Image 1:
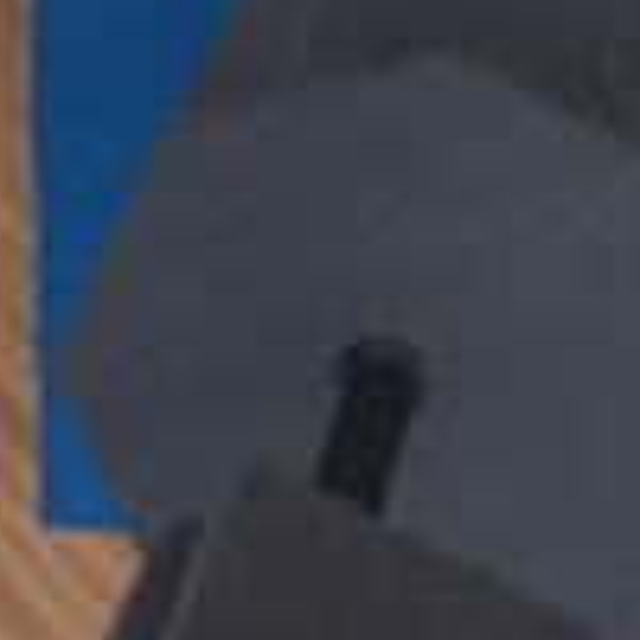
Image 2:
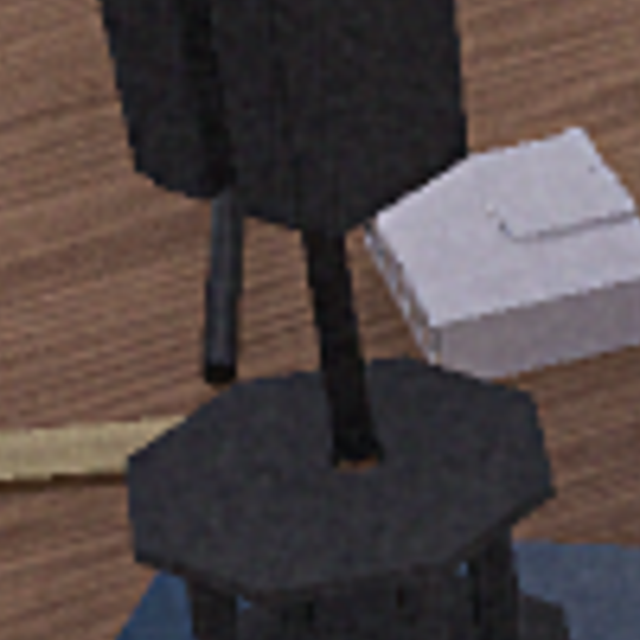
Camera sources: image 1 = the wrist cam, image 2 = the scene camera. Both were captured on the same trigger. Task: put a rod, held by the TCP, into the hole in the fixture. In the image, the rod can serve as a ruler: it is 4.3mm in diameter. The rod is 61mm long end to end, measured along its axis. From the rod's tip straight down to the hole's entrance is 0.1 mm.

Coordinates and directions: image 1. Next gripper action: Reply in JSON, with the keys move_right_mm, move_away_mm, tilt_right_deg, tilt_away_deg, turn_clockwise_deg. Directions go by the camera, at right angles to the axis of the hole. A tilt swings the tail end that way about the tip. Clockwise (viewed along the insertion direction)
{"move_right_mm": 0.0, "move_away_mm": 0.0, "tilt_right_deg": 0, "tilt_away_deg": 0, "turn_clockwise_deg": 0}
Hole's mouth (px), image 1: [383, 380]
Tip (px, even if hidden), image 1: [383, 381]
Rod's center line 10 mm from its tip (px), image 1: [354, 473]
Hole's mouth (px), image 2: [356, 456]
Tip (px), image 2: [356, 454]
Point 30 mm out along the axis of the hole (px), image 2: [316, 192]
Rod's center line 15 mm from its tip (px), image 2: [336, 324]
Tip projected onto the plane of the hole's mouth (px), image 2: [356, 456]
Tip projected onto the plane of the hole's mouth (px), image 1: [383, 380]

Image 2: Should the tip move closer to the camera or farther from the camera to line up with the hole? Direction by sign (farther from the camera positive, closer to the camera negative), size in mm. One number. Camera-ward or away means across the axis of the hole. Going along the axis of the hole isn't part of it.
0.0

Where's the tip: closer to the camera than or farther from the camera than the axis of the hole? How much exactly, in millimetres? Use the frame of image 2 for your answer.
0.0 mm
